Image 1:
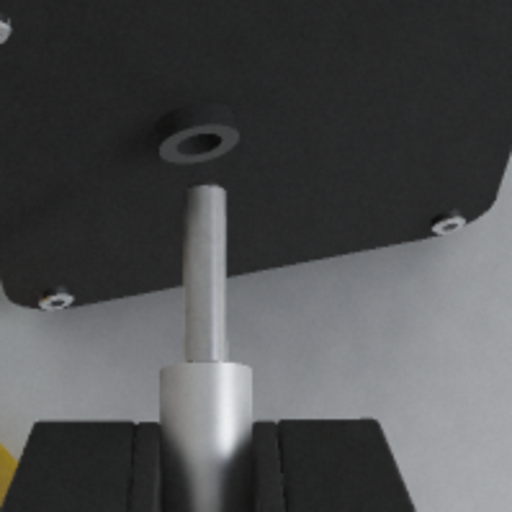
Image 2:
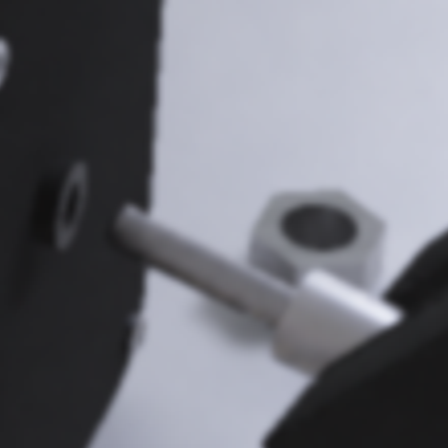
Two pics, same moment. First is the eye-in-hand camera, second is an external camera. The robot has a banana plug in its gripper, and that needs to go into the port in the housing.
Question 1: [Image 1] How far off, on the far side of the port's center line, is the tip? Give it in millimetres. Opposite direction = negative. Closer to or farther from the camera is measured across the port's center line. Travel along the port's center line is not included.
+0.6
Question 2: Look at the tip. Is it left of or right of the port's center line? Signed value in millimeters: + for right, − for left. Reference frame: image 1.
-0.4
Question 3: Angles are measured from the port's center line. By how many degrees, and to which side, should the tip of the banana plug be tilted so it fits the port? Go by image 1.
12° to the left
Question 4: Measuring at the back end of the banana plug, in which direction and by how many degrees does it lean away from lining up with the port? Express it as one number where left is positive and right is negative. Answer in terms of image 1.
+12°
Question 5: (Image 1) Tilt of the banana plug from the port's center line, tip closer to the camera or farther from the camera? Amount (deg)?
7° closer
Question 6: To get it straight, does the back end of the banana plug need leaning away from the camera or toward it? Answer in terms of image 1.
Toward the camera
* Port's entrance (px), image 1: (199, 144)
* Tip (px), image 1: (204, 185)
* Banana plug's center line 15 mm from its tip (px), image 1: (205, 339)
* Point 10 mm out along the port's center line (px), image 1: (220, 238)
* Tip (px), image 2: (114, 224)
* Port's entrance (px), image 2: (71, 205)
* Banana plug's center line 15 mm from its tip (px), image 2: (265, 300)
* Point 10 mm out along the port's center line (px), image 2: (180, 231)
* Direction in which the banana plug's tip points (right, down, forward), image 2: [-0.84, -0.40, 0.36]
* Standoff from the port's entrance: 4.1 mm
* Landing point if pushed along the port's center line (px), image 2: (69, 213)
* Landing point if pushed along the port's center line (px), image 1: (196, 147)
